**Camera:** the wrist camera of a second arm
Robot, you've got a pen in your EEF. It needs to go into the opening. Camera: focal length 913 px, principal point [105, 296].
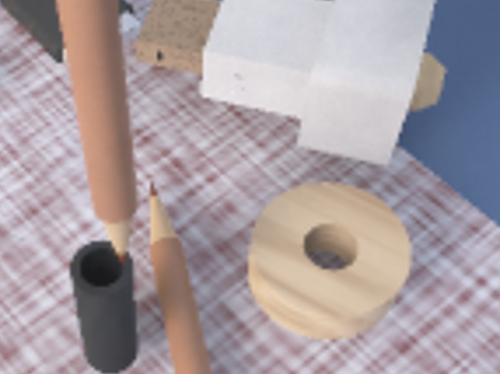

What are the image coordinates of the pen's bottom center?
[123, 262]
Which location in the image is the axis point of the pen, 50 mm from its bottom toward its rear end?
[103, 119]
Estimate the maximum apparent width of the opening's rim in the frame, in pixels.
44 px
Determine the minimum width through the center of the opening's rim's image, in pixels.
38 px
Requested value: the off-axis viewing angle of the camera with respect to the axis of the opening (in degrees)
30.6 degrees
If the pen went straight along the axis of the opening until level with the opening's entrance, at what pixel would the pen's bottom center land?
[123, 267]
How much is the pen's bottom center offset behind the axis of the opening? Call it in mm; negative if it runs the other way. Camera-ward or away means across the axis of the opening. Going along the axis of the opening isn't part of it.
-0.6
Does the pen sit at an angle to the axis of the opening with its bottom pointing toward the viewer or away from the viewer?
toward
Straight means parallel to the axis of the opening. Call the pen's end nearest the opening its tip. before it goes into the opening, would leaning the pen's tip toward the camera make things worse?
yes
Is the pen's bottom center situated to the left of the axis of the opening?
no
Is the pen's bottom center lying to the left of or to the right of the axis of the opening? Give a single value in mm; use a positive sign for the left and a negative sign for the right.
-5.3
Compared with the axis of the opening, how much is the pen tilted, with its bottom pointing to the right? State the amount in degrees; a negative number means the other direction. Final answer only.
2.0
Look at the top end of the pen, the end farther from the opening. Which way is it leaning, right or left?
Left
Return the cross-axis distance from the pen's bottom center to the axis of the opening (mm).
5.3 mm
